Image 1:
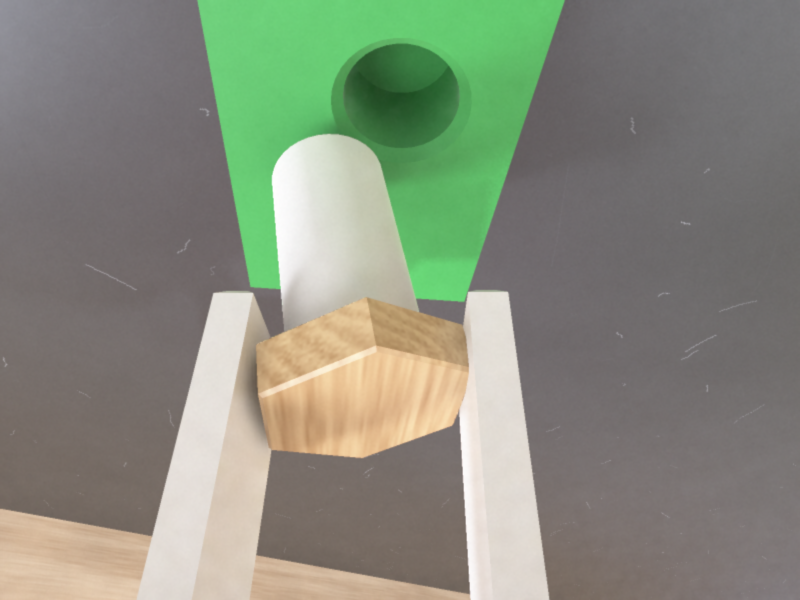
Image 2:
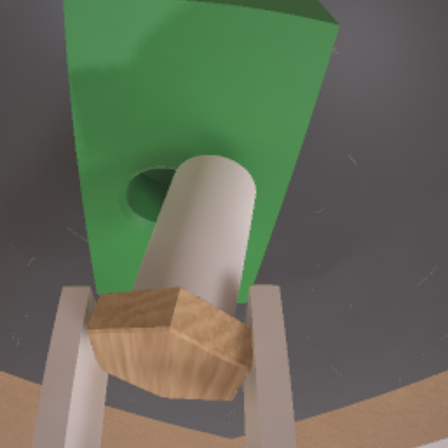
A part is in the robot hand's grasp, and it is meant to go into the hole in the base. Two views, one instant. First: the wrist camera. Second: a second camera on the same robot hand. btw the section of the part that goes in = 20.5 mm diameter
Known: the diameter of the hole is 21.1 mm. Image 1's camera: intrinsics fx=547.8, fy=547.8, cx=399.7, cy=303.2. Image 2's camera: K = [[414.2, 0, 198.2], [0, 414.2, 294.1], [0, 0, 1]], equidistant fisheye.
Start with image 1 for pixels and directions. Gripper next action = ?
Tilt the part's back end 11° to the left, pivoting on its tip. Shift the part 13 mm to the right and 13 mm toward the viewer. Then push it straight in.
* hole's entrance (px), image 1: (401, 106)
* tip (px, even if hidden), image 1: (327, 173)
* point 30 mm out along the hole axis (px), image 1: (400, 227)
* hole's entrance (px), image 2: (163, 202)
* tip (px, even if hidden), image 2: (215, 183)
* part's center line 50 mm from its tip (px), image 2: (165, 368)
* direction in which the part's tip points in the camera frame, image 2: [0.20, -0.81, 0.54]
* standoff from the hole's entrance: 5 mm
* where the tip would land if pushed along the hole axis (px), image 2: (215, 170)
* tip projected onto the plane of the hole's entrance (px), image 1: (329, 157)
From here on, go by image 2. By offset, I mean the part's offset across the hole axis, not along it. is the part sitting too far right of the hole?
yes
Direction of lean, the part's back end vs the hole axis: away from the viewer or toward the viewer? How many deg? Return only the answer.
away, 1°
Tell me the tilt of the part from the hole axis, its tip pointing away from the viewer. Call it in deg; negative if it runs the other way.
-1
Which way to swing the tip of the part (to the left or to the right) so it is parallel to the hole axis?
left
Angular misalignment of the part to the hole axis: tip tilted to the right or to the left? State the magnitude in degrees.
right, 11°
